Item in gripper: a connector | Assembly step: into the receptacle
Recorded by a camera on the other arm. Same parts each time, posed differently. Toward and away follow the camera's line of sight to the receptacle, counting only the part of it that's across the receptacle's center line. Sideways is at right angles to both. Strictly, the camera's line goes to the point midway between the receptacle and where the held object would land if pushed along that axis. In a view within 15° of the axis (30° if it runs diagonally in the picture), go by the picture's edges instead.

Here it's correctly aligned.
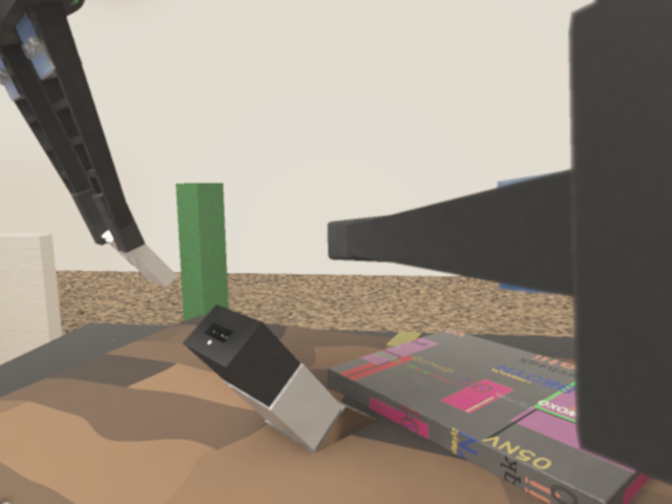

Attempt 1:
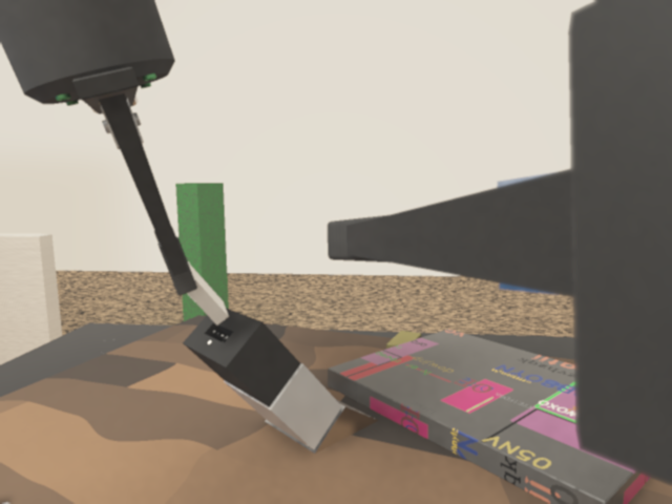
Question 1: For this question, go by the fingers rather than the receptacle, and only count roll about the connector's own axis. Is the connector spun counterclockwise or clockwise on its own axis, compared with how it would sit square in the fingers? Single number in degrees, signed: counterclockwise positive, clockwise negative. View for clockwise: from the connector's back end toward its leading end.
-4
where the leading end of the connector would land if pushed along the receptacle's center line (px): (228, 321)

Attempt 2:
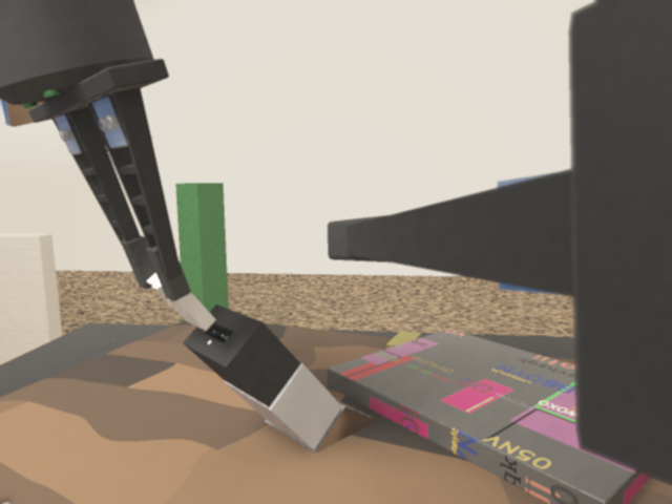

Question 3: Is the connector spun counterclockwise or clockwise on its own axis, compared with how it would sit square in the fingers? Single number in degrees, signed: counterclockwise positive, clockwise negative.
0
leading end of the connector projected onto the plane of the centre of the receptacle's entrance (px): (216, 335)

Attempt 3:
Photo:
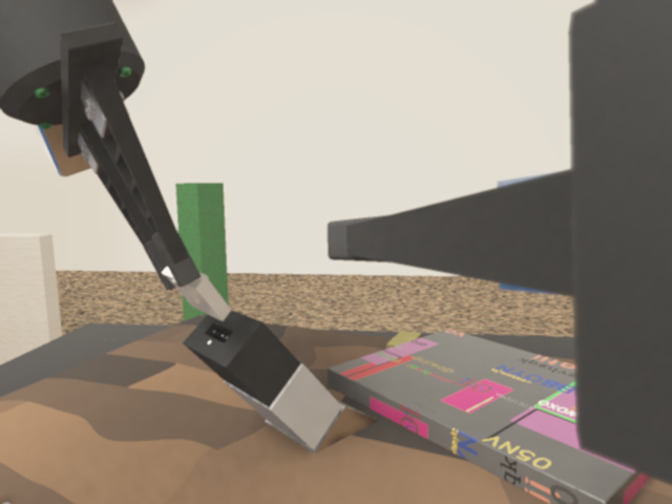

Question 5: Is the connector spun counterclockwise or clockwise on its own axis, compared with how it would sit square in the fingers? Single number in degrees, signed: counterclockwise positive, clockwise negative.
3

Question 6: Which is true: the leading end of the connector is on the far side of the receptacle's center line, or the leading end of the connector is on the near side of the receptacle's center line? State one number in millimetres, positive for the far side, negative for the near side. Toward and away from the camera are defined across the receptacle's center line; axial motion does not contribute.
-3.5
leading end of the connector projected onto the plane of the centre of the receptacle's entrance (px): (229, 326)

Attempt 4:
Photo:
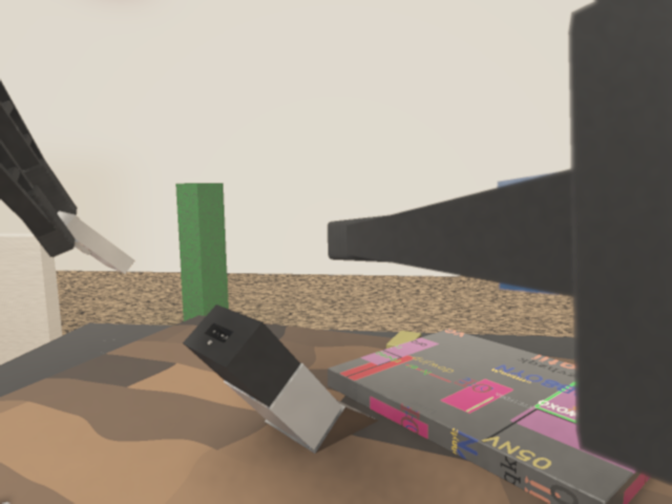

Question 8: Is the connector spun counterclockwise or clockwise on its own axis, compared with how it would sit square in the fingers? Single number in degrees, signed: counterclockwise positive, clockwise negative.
28
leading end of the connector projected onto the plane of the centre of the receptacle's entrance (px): (208, 345)

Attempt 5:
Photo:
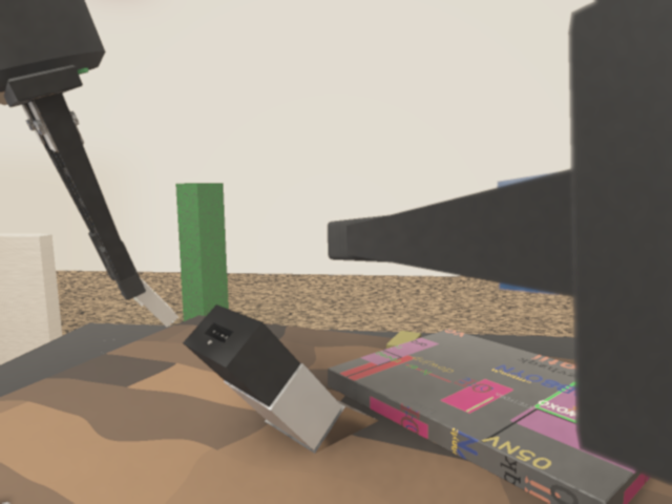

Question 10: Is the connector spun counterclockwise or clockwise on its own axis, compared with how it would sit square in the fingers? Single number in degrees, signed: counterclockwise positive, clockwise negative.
0

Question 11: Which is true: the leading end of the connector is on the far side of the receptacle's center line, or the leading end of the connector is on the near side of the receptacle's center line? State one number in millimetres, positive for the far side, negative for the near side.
7.5
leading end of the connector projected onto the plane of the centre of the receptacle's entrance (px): (197, 343)

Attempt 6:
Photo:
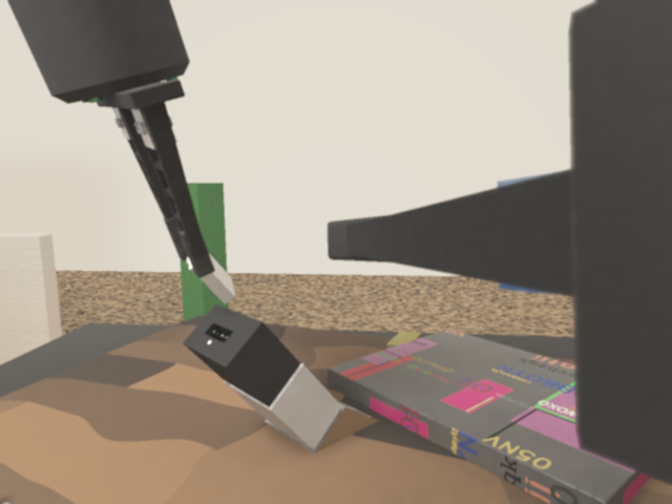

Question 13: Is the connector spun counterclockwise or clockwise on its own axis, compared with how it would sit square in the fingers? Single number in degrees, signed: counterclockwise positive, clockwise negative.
-18

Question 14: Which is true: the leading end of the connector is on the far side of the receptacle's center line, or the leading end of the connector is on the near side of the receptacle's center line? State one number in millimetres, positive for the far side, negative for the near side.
23.9
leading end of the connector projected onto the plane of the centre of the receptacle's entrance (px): (229, 291)

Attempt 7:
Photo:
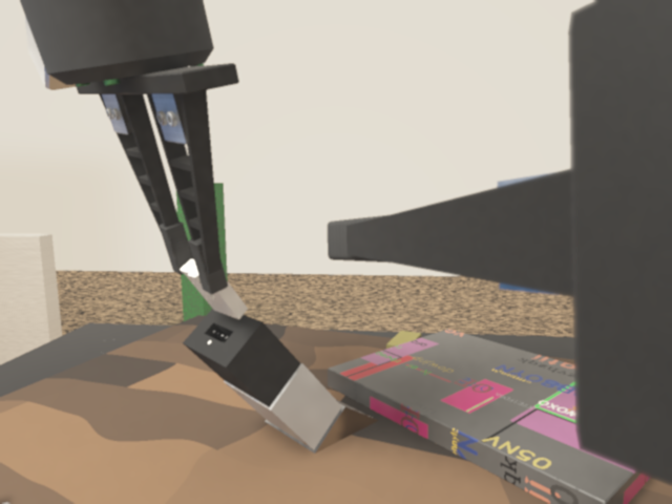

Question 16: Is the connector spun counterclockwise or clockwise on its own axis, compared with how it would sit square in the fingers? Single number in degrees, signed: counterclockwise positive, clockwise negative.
8
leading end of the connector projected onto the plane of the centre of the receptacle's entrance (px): (240, 319)
